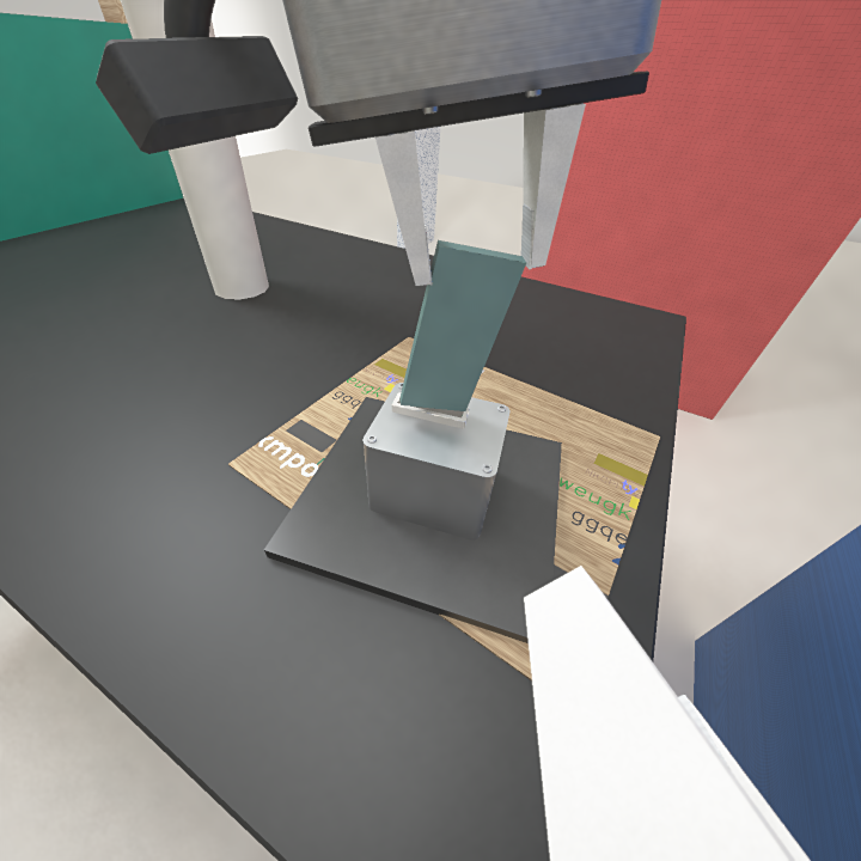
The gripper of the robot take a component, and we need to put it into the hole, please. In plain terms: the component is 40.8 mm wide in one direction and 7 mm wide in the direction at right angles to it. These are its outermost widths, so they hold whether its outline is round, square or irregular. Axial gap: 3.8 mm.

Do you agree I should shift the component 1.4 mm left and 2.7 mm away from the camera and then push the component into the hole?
Not yet. Tilt the component's upper end 10 degrees left, pivoting on its tip. Twist it 23 degrees clockwise, as seen from its upper end. Then make that move, and push it straight in.
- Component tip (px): [433, 404]
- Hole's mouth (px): [430, 406]
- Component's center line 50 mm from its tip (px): [455, 335]
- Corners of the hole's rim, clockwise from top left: [401, 395], [464, 410], [461, 417], [397, 402]
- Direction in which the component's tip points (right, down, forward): [-0.22, 0.70, 0.69]
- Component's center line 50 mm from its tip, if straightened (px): [438, 332]
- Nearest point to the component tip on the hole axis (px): [430, 401]
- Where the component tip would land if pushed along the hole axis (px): [432, 409]
